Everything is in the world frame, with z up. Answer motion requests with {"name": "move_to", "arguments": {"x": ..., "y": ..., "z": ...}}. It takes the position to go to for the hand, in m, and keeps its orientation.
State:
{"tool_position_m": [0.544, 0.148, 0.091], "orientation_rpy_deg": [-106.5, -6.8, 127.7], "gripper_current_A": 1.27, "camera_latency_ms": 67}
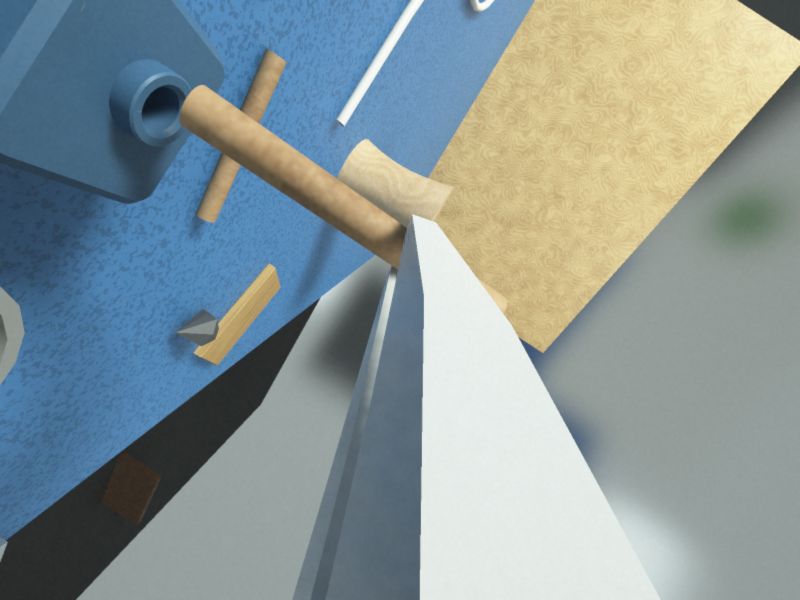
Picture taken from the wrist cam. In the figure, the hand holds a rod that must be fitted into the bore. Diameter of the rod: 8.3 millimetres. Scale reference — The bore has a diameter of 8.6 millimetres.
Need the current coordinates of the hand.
[0.544, 0.148, 0.091]
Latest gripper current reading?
1.27 A
